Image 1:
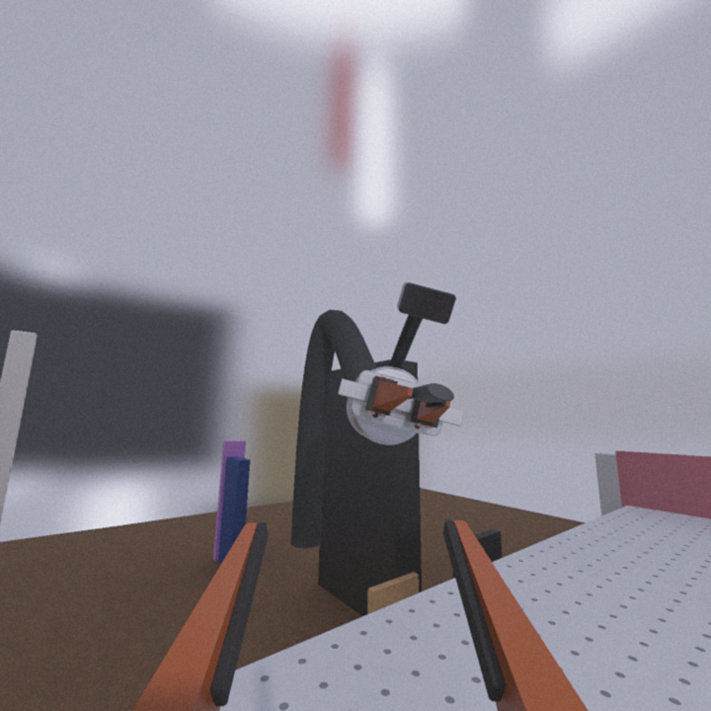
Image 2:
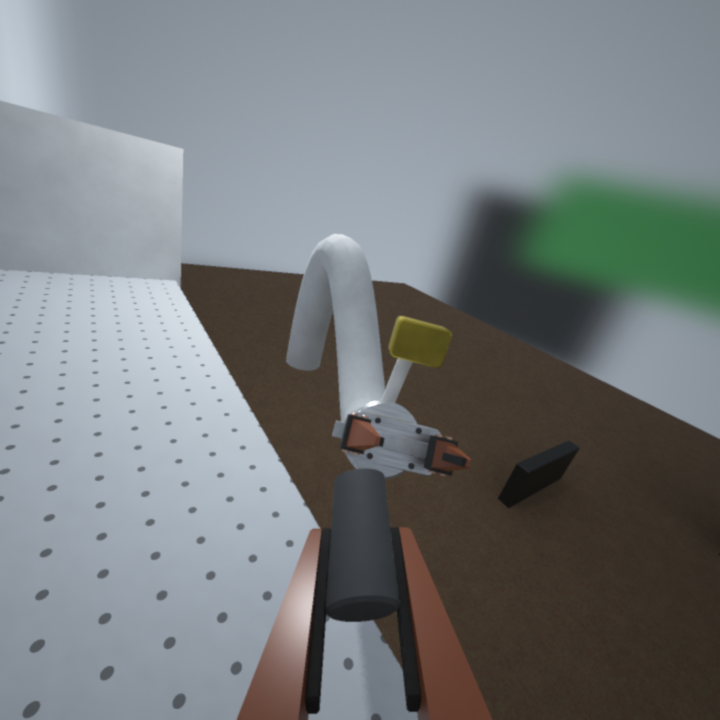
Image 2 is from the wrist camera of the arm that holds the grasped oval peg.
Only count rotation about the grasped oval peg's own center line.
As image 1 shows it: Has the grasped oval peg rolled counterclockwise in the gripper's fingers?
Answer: no
